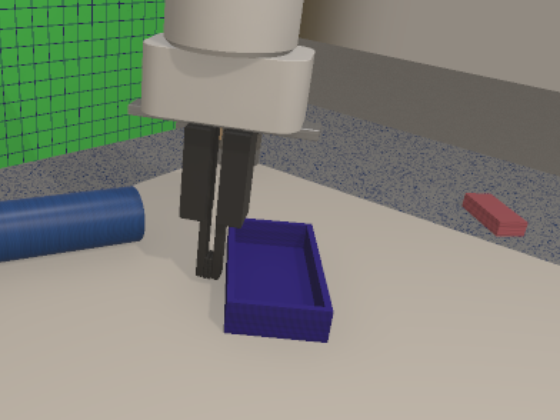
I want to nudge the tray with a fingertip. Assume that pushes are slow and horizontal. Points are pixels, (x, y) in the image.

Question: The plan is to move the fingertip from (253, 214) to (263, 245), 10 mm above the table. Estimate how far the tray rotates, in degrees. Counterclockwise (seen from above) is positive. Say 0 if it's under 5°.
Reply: 0
